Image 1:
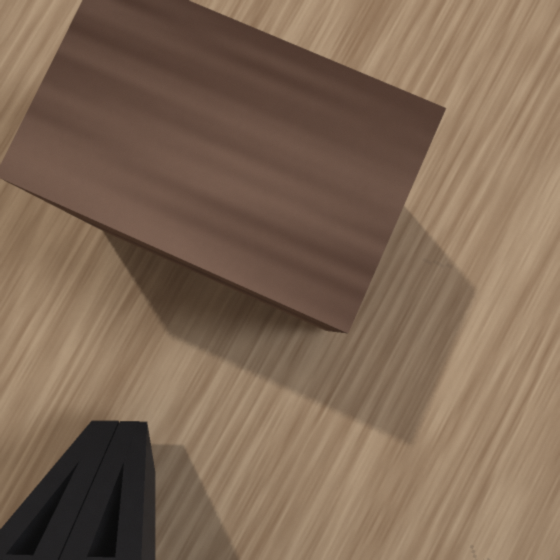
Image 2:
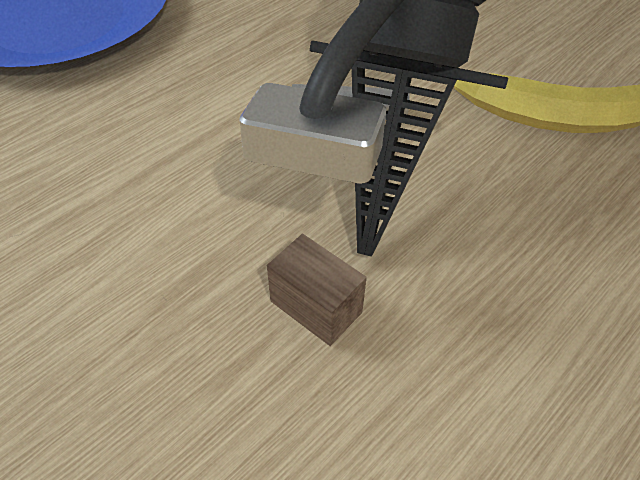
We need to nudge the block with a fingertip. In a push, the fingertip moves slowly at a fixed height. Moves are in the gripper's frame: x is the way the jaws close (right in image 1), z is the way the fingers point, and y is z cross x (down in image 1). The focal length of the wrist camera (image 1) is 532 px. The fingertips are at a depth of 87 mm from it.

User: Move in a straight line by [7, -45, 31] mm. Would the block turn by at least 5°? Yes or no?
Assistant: Yes
